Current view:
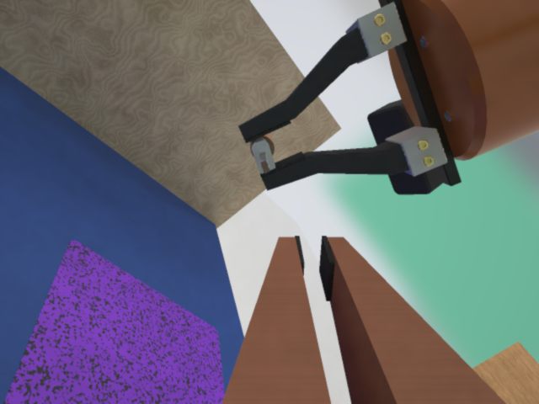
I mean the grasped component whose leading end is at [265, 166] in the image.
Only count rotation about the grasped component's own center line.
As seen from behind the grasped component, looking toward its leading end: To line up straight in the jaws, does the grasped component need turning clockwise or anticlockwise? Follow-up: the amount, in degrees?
7° clockwise
